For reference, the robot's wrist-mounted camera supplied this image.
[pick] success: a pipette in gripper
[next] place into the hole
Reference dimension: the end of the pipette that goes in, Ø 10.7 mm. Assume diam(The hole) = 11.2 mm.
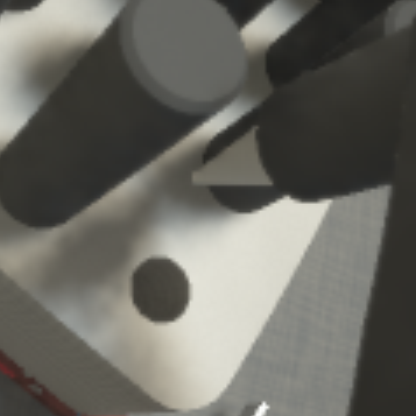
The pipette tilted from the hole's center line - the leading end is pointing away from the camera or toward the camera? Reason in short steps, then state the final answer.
Leading end at (197, 178)
30 mm back along its center line: (311, 139)
If it were straight, that would be at (308, 106)
The difference has a component of 10.5 px toward the camera
At about 5.68 px/mm, that's 10.5 / 5.68 = 1.8 mm
Its back end leans asin(1.8 / 30) = 3° that way, so its leading end points away from the camera
So: Away

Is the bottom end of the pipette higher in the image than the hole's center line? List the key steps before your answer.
Leading end at (197, 178), hole at (161, 289)
Gap along the axis ≈ 10.8 mm
Pushed straight in, it lands at (166, 197)
Its miss has a component of 80.3 px up in the image
Scale that way ≈ 5.99 px/mm
Offset = 80.3 / 5.99 = 13.4 mm
So: Yes

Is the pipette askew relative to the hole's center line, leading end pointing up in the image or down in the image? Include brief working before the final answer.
Leading end at (197, 178)
30 mm back along its center line: (311, 139)
If it were straight, that would be at (308, 106)
The difference has a component of 30.7 px down in the image
At about 7.89 px/mm, that's 30.7 / 7.89 = 3.9 mm
Its back end leans asin(3.9 / 30) = 7° that way, so its leading end points up in the image
So: Up

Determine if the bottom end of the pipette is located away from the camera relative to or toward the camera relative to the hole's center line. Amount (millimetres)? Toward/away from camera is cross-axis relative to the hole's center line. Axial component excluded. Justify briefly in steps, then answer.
Leading end at (197, 178), hole at (161, 289)
Gap along the axis ≈ 10.8 mm
Pushed straight in, it lands at (166, 197)
Its miss has a component of 44.1 px away from the camera
Scale that way ≈ 5.23 px/mm
Offset = 44.1 / 5.23 = 8.4 mm
So: Away, 8.4 mm
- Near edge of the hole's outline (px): (133, 303)
